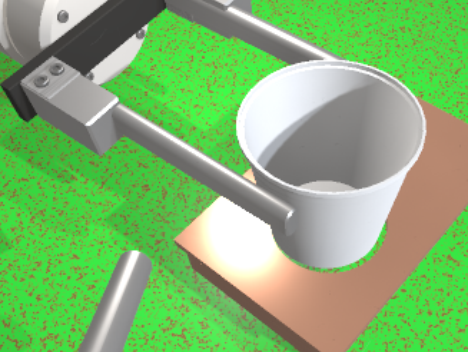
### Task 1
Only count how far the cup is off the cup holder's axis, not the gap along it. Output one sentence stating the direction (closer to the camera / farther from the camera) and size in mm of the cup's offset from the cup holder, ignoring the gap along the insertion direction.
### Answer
The cup is 2.2 mm closer to the camera.

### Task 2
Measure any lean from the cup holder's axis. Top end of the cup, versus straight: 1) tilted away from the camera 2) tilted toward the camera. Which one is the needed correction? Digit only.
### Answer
2

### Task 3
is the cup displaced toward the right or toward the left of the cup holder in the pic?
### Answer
toward the left
